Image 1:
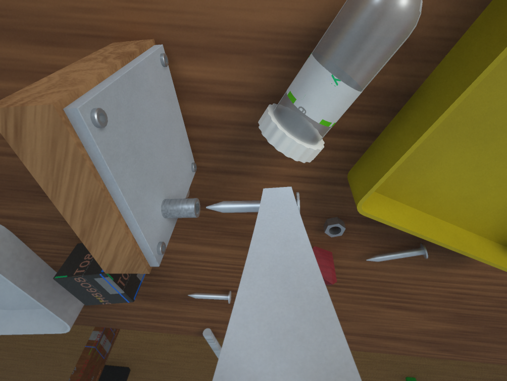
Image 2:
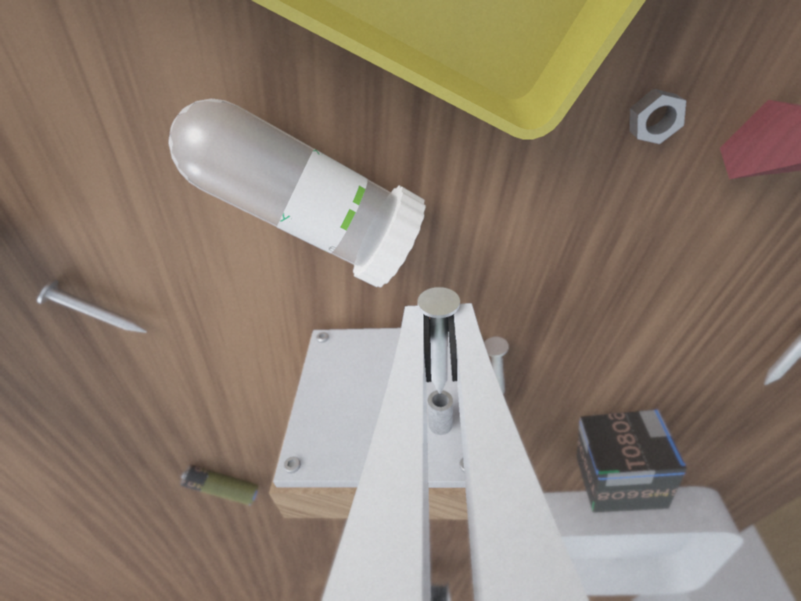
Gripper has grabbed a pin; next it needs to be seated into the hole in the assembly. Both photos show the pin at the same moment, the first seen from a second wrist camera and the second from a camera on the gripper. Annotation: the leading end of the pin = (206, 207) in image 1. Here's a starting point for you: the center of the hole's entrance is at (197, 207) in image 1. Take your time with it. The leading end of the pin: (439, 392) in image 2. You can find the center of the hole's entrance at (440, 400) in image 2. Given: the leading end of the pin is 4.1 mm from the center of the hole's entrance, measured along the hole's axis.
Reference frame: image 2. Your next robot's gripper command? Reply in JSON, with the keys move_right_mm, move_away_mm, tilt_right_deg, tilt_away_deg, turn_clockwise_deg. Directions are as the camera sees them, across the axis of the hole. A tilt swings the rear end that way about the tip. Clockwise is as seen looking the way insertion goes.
{"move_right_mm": 0.1, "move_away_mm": -0.1, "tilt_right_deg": 0, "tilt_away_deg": 0, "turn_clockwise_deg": 0}
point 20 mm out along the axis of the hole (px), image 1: (240, 207)
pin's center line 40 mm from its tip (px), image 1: (295, 205)
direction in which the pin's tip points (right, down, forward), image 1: [-0.99, 0.03, 0.11]
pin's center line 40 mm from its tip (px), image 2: (438, 304)
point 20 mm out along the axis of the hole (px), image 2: (439, 362)
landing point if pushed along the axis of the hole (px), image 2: (440, 399)
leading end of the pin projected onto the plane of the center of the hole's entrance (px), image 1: (197, 207)
